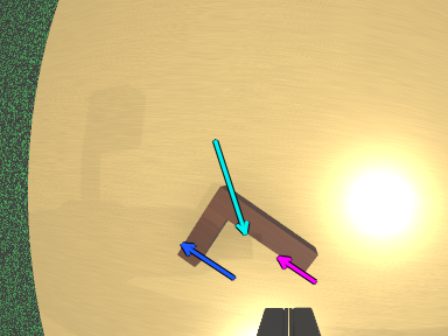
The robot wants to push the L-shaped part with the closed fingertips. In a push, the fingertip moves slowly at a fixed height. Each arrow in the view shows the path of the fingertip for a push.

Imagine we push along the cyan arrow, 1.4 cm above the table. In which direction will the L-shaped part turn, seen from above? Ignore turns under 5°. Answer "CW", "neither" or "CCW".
CCW
